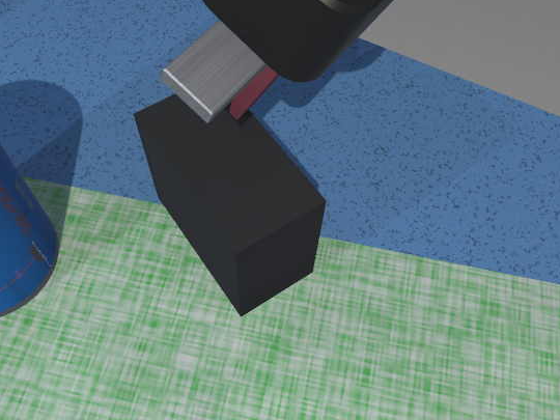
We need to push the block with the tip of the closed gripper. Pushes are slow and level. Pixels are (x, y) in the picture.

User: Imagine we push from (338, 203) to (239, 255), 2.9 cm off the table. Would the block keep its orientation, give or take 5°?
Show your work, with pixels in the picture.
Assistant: In the picture, it goes mostly left.
The center of mass is at (229, 198). Projected to the push's height, it's at (230, 206).
The push's line passes below the center of mass.
Pushing left, below the center of mass, turns it clockwise.
Answer: No
